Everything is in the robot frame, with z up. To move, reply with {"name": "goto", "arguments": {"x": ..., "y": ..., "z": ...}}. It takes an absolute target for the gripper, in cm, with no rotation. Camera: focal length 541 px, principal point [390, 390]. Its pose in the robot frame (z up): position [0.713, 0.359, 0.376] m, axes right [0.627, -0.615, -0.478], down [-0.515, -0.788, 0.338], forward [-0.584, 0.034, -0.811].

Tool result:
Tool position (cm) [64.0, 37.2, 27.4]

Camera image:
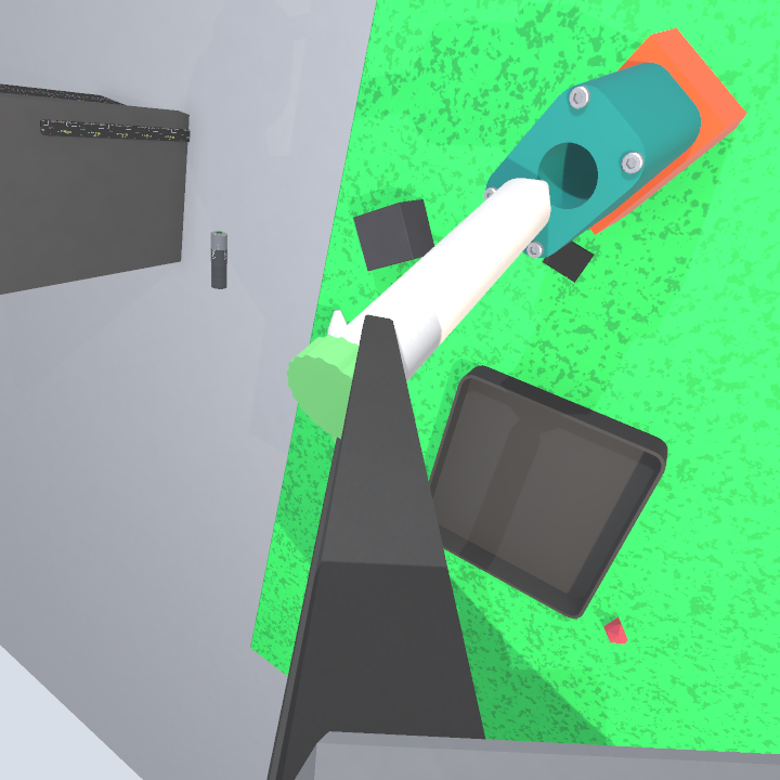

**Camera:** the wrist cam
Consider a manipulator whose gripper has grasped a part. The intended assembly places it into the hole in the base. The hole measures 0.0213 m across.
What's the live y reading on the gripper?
37.2 cm

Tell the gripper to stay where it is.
{"name": "goto", "arguments": {"x": 64.0, "y": 37.2, "z": 27.4}}

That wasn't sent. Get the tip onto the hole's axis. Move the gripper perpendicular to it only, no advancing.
{"name": "goto", "arguments": {"x": 64.6, "y": 36.9, "z": 27.6}}
